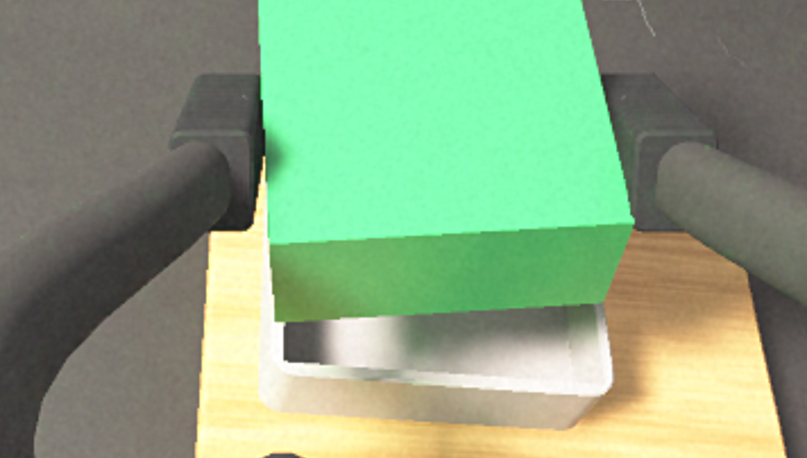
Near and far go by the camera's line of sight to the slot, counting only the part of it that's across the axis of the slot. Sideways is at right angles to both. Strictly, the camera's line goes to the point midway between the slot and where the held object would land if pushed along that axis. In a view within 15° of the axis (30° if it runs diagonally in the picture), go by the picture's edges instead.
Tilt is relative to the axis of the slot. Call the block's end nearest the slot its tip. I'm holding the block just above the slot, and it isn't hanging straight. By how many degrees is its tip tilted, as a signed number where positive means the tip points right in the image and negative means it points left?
9.1°
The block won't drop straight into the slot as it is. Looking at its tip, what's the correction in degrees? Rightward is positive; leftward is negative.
-9.1°
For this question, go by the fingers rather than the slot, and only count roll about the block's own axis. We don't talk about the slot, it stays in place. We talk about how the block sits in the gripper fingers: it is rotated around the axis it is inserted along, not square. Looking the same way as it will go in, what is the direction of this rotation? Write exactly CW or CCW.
CCW
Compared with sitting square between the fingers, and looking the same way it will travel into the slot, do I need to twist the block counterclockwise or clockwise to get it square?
clockwise
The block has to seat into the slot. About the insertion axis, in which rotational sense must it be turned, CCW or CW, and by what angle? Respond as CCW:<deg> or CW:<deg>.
CW:3.8
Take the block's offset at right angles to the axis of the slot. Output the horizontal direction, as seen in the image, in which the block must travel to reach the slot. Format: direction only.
right
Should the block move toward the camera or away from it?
away
